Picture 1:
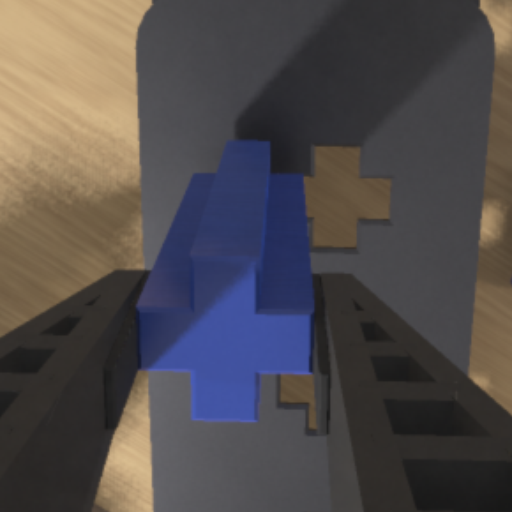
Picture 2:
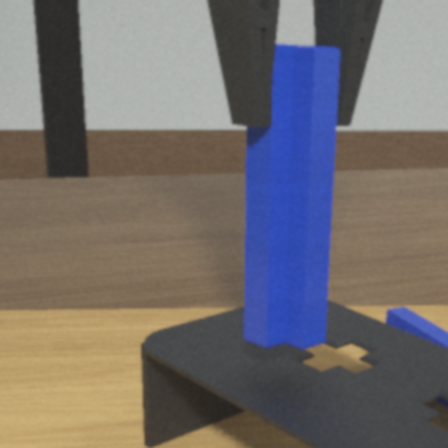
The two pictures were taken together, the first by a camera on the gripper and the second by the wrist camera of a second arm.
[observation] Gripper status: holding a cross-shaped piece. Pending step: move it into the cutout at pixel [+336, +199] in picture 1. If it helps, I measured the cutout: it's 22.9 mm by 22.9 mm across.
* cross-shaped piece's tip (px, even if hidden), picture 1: [248, 193]
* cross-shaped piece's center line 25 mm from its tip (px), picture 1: [242, 228]
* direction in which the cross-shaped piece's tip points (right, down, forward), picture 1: [0.04, -0.23, 0.97]
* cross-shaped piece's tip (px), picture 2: [285, 337]
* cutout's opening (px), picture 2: [337, 353]
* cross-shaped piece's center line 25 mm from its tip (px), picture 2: [287, 247]
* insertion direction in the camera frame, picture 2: [-0.09, 0.89, 0.45]
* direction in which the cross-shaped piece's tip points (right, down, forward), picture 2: [-0.06, 0.92, 0.38]
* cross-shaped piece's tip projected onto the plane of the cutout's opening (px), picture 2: [283, 365]
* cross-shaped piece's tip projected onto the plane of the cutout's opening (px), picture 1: [251, 180]
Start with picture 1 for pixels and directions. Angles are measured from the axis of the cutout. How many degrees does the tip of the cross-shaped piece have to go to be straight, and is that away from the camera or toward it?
4°, toward the camera
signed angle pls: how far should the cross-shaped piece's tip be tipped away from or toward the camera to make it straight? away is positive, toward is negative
-4°
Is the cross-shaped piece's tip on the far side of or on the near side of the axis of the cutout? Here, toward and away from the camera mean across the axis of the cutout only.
near side
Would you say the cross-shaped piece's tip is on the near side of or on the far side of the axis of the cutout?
near side
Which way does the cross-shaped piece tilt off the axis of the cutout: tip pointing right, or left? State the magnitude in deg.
left, 2 degrees
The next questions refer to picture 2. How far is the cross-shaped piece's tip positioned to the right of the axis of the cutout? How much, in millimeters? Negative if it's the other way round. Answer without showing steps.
-15
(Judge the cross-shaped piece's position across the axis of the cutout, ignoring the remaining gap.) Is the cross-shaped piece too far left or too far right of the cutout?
left
